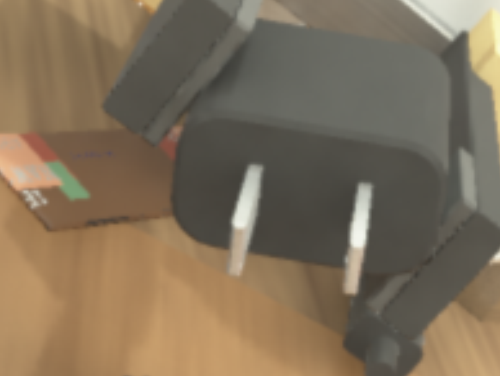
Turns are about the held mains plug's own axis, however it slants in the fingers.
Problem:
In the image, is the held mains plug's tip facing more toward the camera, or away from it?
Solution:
Toward

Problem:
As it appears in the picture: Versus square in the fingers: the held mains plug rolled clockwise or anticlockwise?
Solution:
Anticlockwise
